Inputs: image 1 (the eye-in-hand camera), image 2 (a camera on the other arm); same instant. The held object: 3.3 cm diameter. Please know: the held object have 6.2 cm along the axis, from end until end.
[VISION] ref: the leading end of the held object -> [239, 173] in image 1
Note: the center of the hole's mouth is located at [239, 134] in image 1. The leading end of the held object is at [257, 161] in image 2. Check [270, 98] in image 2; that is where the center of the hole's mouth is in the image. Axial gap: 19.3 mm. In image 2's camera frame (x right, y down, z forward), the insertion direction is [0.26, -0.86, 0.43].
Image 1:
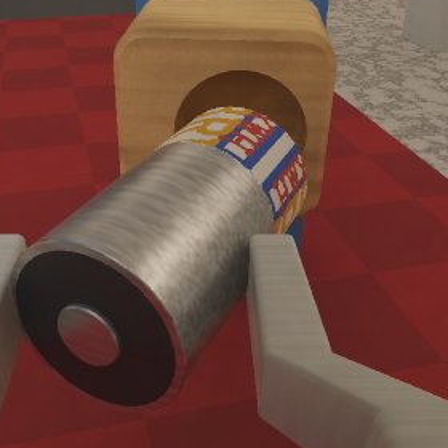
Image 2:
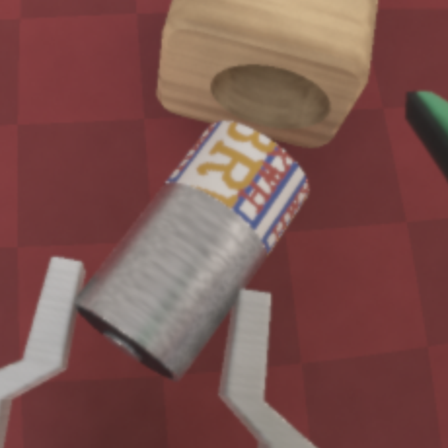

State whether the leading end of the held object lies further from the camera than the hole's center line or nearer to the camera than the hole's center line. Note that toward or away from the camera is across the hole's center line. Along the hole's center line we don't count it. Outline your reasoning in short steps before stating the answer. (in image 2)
Image 2: leading end at [257, 161], hole at [270, 98]
Image 1: leading end at [239, 173], hole at [239, 134]
Let g be the gap along the axis, d the offset away from image 2's camera, and s the offset to the right in image 2
s ≈ 0.3 mm
In image 2 it looks 17.5 mm out along the axis: 0.87 g + 0.49 d = 17.5
In image 1 it looks 9.0 mm out along the axis: 0.4 g + 0.91 d - 0.09 s = 9.0
Solving: g = 19.3 mm, d = 1.4 mm
So: further
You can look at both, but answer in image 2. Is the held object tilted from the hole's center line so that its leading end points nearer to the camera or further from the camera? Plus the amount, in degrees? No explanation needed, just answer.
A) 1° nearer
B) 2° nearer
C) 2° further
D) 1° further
C
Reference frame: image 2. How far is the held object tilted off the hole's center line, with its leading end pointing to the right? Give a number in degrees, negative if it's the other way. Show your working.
Leading end at [257, 161]
50 mm back along its center line: [150, 309]
If it were straight, that would be at [215, 339]
The difference has a component of 70.8 px to the left
At about 3.99 px/mm, that's 70.8 / 3.99 = 17.7 mm
Its rear end leans asin(17.7 / 50) = 21° that way, so its leading end points to the right
So: +21
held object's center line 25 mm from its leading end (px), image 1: [192, 223]
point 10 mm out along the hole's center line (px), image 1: [238, 151]
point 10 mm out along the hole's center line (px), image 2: [263, 129]
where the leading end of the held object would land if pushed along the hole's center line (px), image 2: [270, 101]
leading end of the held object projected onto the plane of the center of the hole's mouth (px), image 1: [241, 139]
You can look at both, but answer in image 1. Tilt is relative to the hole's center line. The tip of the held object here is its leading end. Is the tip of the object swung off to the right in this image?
Yes.
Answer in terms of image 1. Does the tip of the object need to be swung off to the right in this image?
No.
